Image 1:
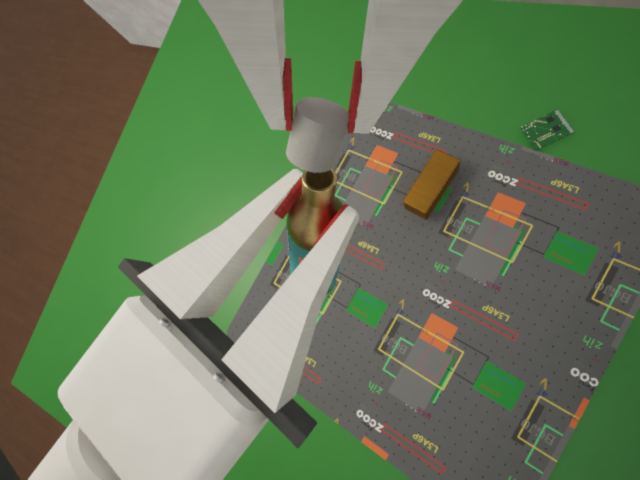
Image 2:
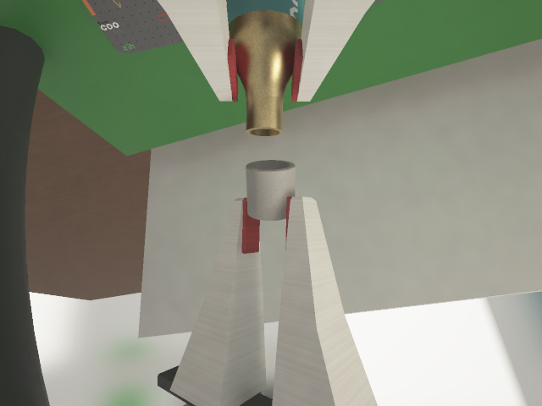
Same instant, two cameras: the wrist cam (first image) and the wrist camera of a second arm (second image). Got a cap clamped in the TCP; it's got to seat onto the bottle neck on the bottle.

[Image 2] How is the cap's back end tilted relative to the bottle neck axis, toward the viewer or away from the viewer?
away
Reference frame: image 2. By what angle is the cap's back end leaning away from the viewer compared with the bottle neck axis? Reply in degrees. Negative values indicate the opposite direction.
21
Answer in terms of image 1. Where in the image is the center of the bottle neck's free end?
(319, 177)
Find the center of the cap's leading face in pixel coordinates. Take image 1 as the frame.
(310, 157)
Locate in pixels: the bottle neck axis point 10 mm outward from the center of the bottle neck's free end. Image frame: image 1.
(320, 161)
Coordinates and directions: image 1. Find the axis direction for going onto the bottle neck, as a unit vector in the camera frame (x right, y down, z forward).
[-0.01, 0.46, 0.89]
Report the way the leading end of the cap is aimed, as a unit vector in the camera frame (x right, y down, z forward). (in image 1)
[-0.22, 0.68, 0.69]
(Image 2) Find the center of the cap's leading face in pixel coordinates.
(270, 165)
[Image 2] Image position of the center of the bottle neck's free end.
(264, 132)
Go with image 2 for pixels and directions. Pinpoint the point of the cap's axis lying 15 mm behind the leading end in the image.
(270, 202)
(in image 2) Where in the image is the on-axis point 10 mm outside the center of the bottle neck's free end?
(264, 158)
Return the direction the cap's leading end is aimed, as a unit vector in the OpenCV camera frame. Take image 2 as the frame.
[-0.02, -0.94, -0.34]
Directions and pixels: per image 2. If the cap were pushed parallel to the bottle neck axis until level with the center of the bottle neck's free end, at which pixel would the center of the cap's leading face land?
(270, 130)
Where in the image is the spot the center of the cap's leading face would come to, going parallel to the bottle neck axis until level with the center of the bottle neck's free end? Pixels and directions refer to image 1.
(310, 178)
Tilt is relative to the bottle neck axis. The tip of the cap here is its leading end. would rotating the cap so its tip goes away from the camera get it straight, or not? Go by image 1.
yes
